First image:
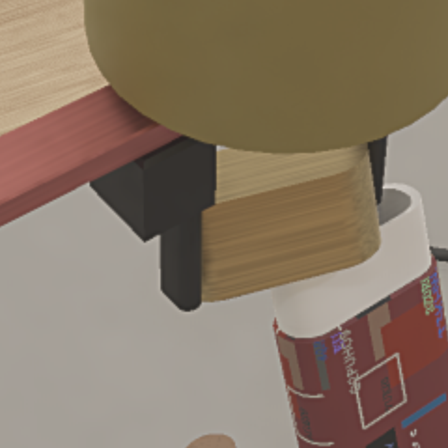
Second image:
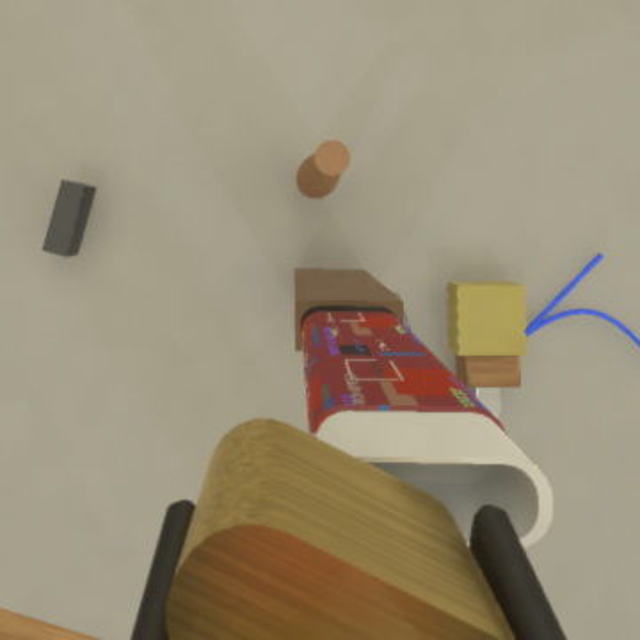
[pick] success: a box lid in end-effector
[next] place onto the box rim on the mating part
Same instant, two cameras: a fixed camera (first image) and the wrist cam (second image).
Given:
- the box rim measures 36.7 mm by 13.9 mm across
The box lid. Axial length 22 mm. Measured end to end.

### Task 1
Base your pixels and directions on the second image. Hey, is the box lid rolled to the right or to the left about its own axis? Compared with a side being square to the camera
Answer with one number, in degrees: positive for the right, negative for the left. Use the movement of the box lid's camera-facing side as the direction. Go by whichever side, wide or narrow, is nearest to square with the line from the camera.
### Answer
33
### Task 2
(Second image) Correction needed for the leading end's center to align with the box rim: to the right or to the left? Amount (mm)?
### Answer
Right, 16.0 mm
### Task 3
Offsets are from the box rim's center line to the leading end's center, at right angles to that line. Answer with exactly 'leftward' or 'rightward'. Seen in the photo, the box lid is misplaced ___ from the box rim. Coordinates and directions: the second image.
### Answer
leftward
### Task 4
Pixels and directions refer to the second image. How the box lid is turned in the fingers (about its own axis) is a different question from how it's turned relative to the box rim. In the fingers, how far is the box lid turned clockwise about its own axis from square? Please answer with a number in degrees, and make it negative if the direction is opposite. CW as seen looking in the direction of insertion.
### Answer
26
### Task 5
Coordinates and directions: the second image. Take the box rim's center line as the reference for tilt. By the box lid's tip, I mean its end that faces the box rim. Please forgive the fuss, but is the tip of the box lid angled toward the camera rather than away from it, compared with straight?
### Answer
Yes
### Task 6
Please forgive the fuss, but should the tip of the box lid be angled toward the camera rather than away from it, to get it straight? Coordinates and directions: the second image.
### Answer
No
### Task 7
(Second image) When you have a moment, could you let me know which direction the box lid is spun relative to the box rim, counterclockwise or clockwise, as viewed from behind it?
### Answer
Clockwise
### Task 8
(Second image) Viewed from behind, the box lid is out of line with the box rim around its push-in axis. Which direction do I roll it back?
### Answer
Counterclockwise
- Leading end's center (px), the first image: [278, 259]
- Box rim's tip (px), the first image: [343, 226]
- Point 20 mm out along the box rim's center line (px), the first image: [328, 142]
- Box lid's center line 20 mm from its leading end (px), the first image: [263, 175]
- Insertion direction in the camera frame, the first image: [0.10, 0.89, 0.44]
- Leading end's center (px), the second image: [332, 510]
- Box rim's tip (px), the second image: [436, 502]
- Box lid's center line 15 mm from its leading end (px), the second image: [343, 599]
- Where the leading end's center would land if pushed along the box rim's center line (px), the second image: [331, 504]
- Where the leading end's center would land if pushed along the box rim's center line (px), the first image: [280, 265]
